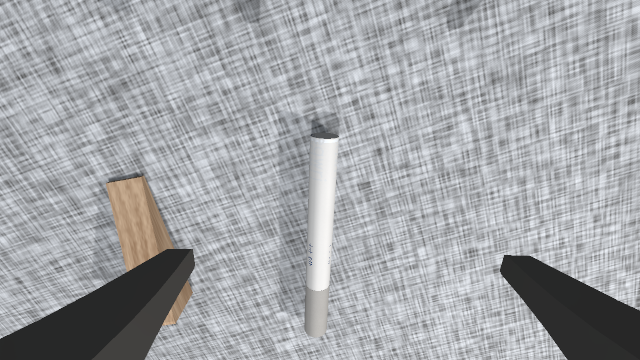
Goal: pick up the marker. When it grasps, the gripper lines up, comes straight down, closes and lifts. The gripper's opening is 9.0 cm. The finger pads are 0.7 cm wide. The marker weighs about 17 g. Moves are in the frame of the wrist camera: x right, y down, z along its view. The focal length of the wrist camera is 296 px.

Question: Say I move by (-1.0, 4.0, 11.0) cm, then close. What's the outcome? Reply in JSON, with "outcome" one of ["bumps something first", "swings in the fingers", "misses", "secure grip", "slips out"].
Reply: {"outcome": "secure grip"}

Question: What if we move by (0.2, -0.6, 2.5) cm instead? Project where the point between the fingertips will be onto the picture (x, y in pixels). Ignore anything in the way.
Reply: (346, 226)

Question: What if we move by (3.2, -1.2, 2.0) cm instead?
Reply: (431, 210)
